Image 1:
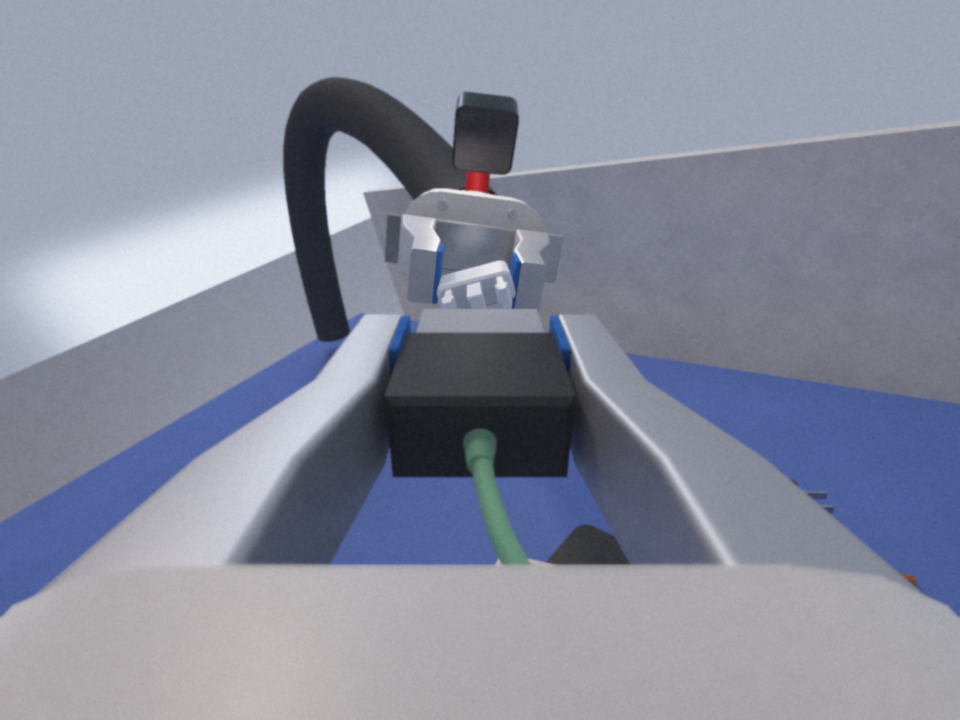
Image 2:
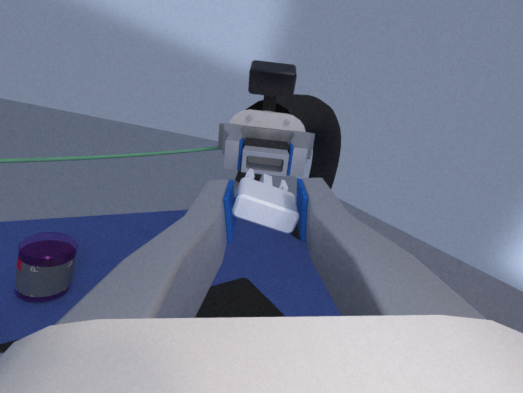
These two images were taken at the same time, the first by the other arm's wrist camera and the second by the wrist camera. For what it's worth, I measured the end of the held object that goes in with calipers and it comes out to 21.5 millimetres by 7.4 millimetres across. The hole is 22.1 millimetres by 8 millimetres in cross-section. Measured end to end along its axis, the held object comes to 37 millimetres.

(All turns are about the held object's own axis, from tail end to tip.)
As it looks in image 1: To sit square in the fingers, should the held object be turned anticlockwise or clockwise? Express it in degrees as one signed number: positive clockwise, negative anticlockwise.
+22
